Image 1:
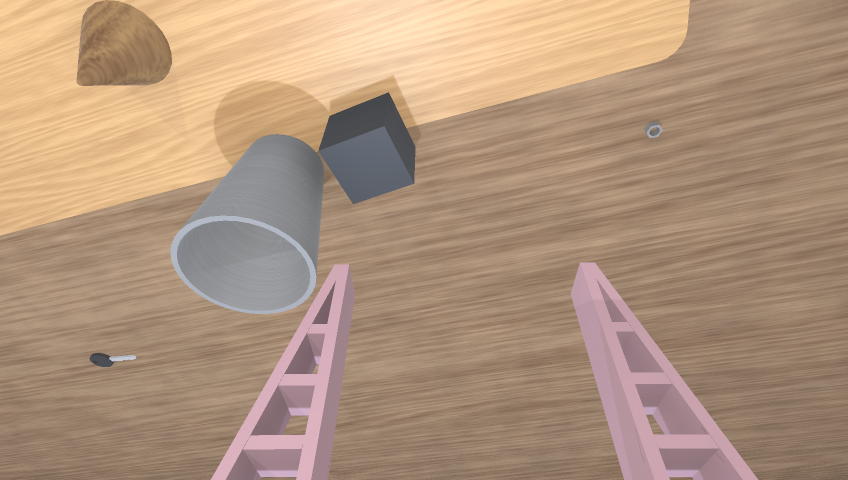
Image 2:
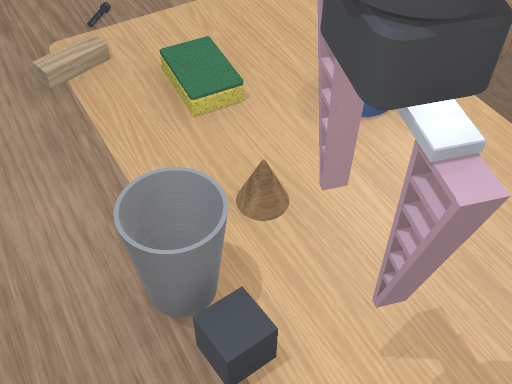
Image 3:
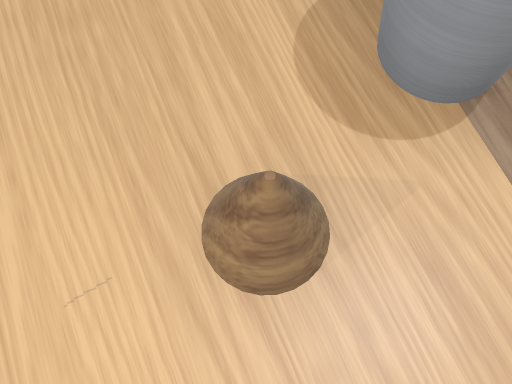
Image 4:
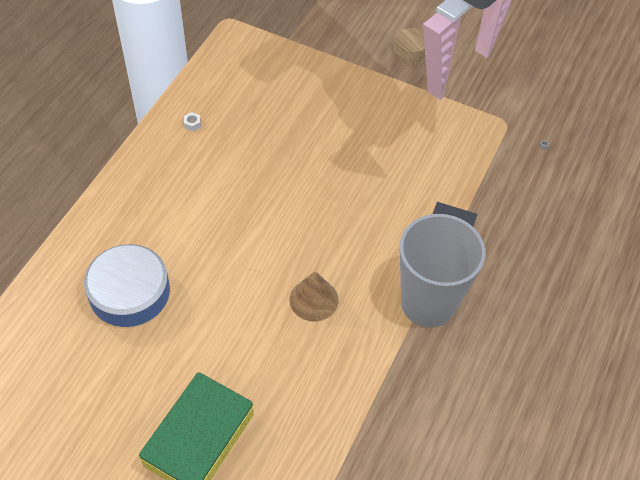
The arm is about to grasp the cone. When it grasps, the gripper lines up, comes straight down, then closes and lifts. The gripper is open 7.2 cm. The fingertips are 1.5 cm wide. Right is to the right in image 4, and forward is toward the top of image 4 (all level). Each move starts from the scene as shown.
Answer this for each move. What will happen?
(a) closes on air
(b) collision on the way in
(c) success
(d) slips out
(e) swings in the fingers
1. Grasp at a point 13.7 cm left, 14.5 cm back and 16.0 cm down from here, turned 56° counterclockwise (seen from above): c
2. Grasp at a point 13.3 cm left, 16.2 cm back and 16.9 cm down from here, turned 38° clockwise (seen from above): d
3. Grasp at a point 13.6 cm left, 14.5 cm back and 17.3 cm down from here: c
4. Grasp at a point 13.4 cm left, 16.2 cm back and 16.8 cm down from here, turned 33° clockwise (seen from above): d
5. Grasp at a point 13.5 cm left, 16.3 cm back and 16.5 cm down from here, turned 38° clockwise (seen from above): d
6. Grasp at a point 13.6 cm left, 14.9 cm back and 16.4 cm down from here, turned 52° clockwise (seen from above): c
